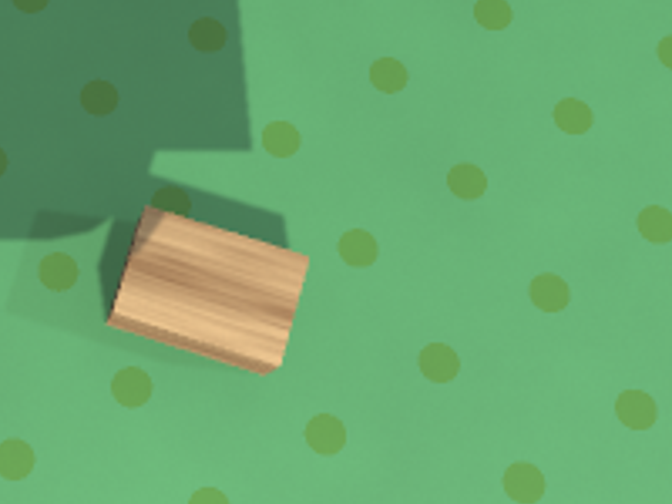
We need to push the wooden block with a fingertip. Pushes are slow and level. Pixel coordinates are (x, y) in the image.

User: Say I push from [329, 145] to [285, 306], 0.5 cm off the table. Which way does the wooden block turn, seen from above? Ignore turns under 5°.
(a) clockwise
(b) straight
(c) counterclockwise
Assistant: a
